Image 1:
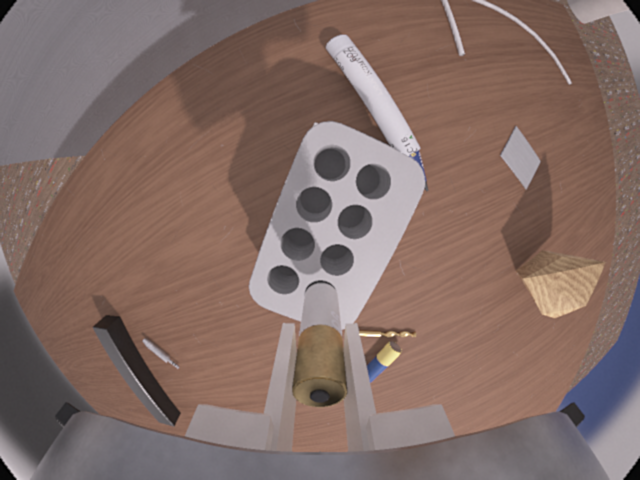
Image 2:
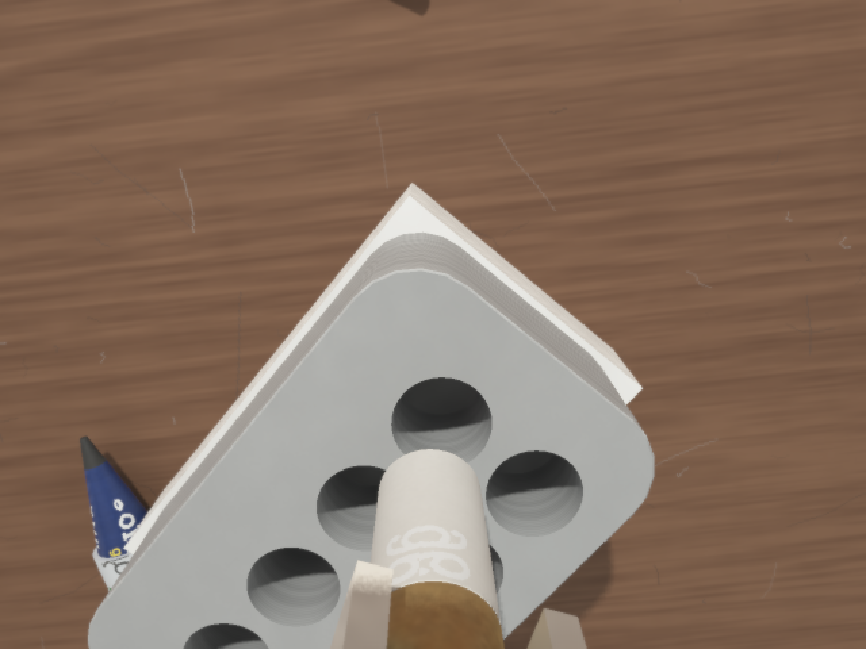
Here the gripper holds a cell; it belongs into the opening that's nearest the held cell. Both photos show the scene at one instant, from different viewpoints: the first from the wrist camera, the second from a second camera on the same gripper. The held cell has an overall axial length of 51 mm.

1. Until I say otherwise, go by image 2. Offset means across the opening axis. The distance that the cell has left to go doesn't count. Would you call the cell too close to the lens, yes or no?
No
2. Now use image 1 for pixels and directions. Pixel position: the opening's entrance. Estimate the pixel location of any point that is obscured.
(320, 294)
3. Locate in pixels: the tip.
(321, 297)
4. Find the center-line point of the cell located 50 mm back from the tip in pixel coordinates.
(319, 394)
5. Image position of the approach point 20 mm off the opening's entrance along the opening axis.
(320, 318)
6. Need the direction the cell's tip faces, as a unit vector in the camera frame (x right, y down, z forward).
[0.01, -0.29, 0.96]
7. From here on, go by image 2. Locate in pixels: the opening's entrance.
(441, 424)
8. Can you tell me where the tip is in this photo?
(429, 493)
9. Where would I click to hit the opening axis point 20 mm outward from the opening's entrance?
(444, 491)
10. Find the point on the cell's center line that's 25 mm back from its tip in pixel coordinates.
(431, 616)
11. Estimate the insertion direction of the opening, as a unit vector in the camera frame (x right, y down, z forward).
[-0.01, -0.29, 0.96]
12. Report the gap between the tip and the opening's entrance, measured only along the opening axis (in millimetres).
12 mm
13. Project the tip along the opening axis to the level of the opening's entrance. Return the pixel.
(429, 453)
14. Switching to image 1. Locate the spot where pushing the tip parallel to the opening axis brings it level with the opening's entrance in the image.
(321, 284)
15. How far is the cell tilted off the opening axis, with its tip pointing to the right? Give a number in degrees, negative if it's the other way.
1
